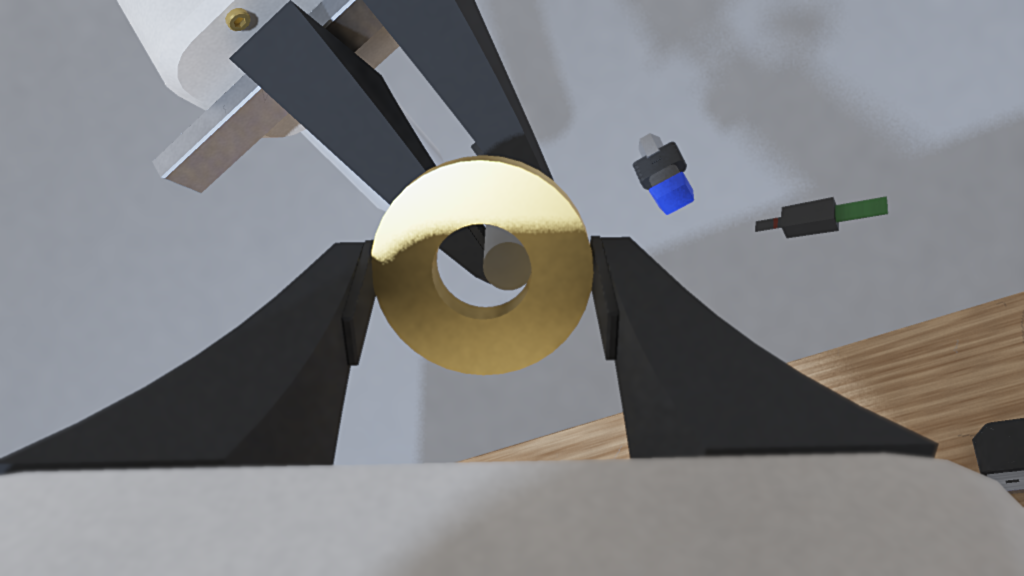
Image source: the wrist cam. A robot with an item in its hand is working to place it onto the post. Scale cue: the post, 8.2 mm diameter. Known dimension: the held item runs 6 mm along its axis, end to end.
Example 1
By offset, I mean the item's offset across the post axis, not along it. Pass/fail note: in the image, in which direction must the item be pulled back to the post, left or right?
Right
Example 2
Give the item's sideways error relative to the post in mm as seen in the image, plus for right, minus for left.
-3.7 mm
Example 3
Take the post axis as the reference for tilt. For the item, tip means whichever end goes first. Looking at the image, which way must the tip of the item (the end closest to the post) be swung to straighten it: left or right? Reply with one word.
left
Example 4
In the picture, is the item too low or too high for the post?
It's too high in the picture.
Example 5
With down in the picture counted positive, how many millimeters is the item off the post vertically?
-1.9 mm
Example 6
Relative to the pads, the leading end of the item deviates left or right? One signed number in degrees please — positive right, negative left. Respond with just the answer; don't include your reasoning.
3
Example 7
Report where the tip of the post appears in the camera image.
(508, 266)
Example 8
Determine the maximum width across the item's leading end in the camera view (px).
212
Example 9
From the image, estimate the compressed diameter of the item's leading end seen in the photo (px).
203
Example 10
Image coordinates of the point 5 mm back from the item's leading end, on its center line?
(482, 270)
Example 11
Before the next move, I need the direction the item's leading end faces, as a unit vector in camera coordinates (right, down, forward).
[0.04, -0.29, 0.96]
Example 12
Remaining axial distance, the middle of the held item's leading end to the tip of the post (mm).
3.9 mm
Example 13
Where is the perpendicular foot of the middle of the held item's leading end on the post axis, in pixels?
(508, 273)
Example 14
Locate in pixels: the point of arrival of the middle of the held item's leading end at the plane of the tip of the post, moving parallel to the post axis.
(485, 255)
